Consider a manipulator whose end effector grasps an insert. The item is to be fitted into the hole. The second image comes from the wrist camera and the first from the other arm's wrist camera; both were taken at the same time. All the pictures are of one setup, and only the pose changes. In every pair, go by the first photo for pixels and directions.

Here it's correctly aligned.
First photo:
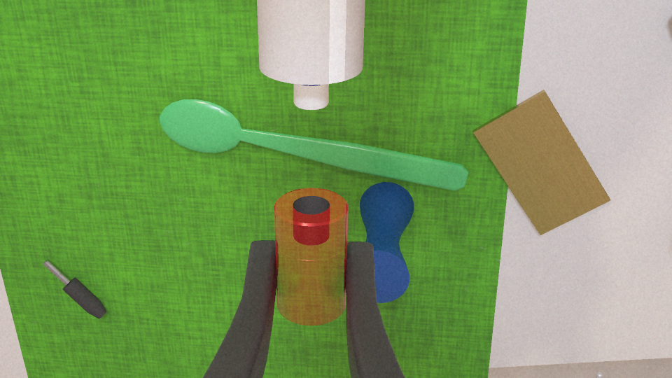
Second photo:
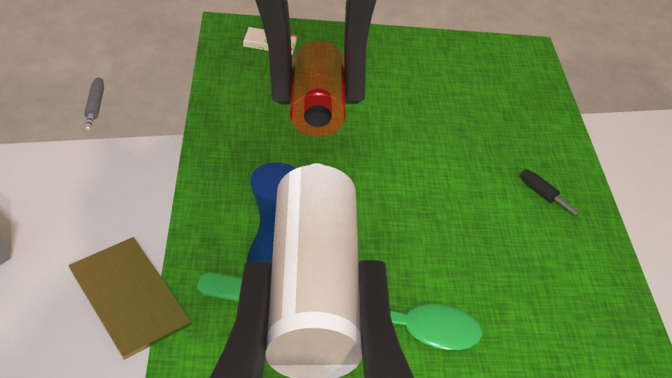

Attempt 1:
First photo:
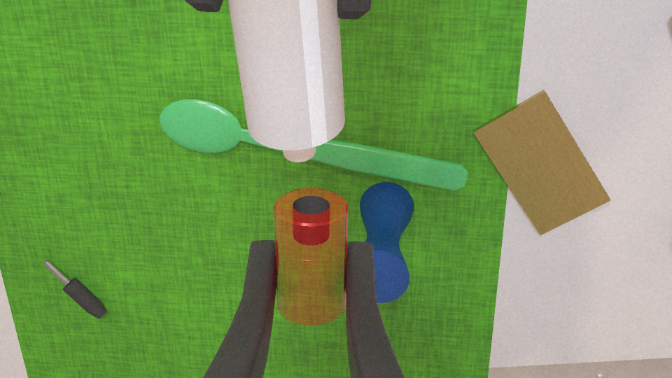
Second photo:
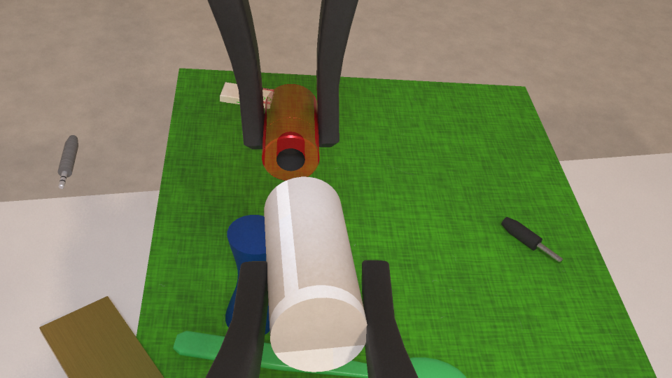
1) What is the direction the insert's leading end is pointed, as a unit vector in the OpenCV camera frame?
[0.05, 0.79, 0.62]

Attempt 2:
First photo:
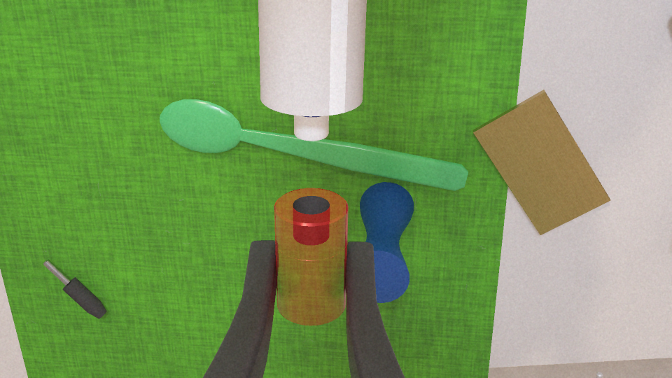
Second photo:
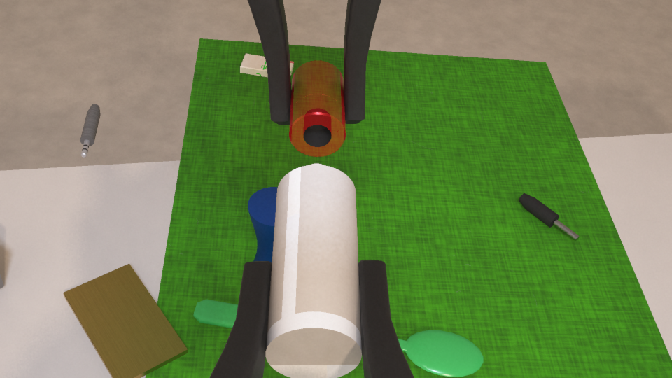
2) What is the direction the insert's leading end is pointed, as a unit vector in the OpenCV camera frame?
[-0.02, 0.89, 0.45]

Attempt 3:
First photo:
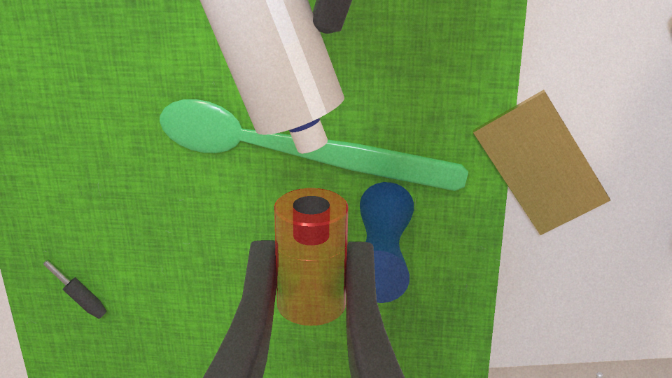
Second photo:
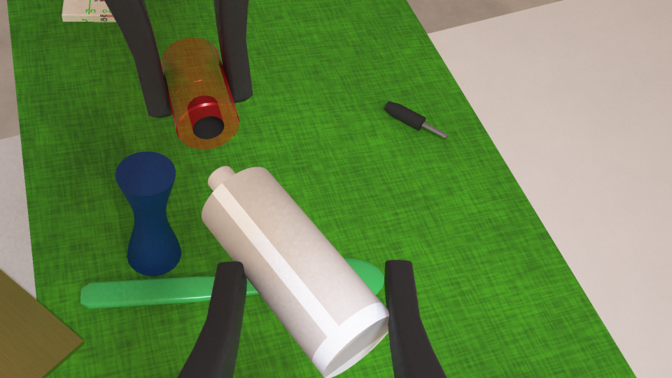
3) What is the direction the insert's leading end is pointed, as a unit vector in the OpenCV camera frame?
[0.35, 0.87, 0.34]
